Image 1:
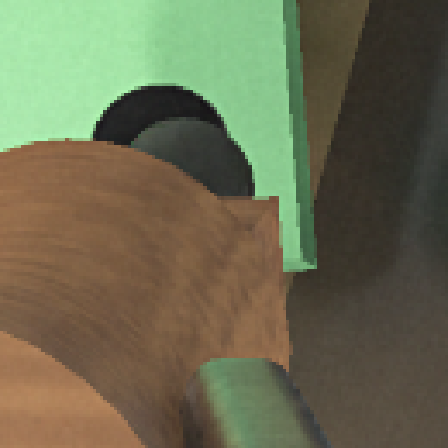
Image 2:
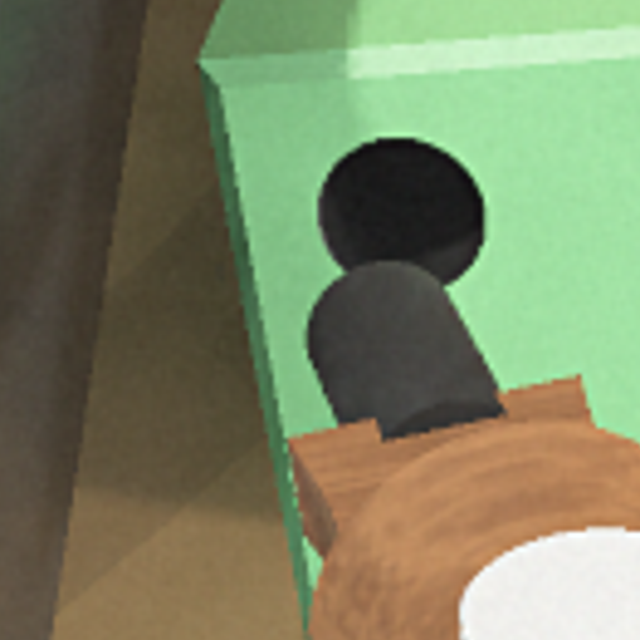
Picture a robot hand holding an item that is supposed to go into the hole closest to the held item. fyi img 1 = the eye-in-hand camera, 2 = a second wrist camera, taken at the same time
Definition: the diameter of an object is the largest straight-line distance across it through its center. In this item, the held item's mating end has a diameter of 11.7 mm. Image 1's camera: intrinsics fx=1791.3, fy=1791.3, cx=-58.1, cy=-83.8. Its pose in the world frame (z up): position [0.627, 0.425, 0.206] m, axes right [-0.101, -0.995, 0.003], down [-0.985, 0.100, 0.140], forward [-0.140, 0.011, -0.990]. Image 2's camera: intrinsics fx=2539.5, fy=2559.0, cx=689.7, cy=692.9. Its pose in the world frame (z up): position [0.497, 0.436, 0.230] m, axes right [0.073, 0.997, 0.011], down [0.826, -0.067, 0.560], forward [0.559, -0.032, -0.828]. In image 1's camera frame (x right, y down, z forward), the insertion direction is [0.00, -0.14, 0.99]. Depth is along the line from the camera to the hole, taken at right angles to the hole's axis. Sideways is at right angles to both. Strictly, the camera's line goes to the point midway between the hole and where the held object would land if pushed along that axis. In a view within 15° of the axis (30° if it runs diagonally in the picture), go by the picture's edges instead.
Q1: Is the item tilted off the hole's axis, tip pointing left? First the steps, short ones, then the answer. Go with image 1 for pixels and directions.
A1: Tip at (187, 182)
50 mm back along its center line: (46, 395)
If it were straight, that would be at (304, 424)
The difference has a component of 222.9 px left
At about 16.68 px/mm, that's 222.9 / 16.68 = 13.4 mm
Its rear end leans asin(13.4 / 50) = 16° that way, so its tip points right
So: no
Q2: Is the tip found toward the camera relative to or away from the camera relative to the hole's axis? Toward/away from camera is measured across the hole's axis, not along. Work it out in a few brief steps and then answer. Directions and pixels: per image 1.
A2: Image 1: tip at (187, 182), hole at (160, 153)
Image 2: tip at (380, 329), hole at (402, 218)
Let g be the gap along the axis, d the offset away from image 1's camera, and s the offset to the right in image 1
s ≈ 1.2 mm
In image 1 it looks 3.2 mm out along the axis: 0.29 g + 0.96 d - 0.01 s = 3.2
In image 2 it looks 8.4 mm out along the axis: 0.41 g - 0.72 d + 0.56 s = 8.4
Solving: g = 16.2 mm, d = -1.5 mm
So: toward
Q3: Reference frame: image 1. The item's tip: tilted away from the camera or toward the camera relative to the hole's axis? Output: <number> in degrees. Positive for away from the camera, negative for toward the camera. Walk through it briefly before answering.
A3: Tip at (187, 182)
50 mm back along its center line: (46, 395)
If it were straight, that would be at (304, 424)
The difference has a component of 115.4 px toward the camera
At about 15.92 px/mm, that's 115.4 / 15.92 = 7.2 mm
Its rear end leans asin(7.2 / 50) = 8° that way, so its tip points away from the camera
So: 8
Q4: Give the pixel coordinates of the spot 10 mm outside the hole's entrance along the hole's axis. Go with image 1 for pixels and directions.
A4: (173, 183)
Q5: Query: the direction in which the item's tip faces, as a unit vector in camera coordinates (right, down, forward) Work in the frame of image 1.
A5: [0.30, -0.12, 0.95]
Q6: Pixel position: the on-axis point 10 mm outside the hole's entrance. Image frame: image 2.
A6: (391, 271)
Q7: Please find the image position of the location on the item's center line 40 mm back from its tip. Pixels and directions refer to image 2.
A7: (517, 609)
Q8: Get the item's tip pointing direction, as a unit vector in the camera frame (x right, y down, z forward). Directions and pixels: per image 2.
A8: [-0.31, -0.55, 0.77]
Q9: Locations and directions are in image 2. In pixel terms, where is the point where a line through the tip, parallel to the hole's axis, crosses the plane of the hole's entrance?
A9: (398, 240)
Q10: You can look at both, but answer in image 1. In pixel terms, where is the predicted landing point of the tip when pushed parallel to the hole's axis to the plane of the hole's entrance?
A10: (164, 133)
